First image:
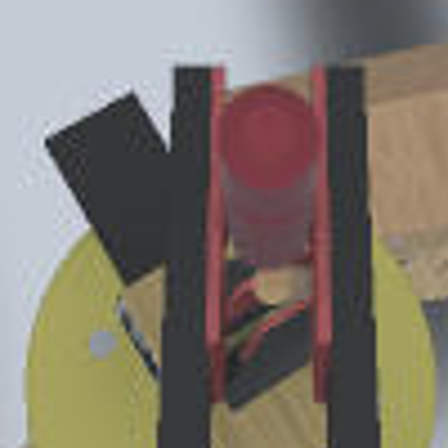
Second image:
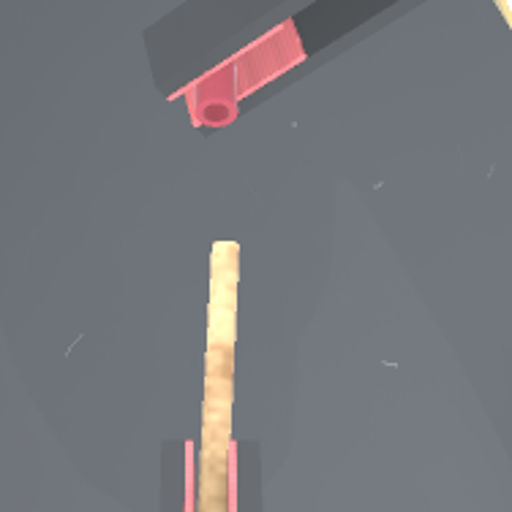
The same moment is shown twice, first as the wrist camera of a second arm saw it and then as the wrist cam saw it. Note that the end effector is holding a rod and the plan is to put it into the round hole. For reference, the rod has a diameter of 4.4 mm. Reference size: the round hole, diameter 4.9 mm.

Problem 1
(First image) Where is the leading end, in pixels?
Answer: (272, 284)
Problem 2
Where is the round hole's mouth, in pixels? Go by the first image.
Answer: (268, 230)
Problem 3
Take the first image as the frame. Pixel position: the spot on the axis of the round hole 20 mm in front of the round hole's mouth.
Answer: (268, 263)
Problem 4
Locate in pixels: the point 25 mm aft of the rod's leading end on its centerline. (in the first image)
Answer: (292, 283)
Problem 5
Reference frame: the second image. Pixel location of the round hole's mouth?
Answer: (216, 112)
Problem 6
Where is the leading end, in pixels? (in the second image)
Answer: (225, 245)
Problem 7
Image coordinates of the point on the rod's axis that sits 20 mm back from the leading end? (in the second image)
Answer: (219, 363)
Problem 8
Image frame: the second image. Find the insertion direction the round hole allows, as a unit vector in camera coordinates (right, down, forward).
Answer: [0.00, -0.88, 0.47]
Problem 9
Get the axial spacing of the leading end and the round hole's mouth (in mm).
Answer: 28.3 mm
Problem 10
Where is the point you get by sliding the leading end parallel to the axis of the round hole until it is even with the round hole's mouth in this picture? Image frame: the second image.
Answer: (222, 112)
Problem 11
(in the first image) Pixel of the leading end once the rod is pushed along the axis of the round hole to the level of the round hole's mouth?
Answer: (273, 241)
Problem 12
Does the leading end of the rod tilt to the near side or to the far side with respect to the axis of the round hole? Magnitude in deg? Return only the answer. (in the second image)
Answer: Near side, 10°
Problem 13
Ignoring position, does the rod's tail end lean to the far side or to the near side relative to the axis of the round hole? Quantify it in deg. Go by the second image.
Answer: Far side, 10°
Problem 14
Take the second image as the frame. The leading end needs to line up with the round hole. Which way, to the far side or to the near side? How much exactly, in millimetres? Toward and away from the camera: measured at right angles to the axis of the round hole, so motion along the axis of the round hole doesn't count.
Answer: Far side, 0.2 mm
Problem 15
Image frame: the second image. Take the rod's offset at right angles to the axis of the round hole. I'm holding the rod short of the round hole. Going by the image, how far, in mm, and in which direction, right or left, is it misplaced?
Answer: 1.1 mm, right
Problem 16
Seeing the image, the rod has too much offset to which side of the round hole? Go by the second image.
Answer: The right
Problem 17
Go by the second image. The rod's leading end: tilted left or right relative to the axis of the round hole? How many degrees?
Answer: Right, 4°
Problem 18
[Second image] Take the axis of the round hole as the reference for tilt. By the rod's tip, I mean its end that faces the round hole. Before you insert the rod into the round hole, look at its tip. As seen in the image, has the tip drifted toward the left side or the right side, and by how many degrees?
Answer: The right side, 4 degrees
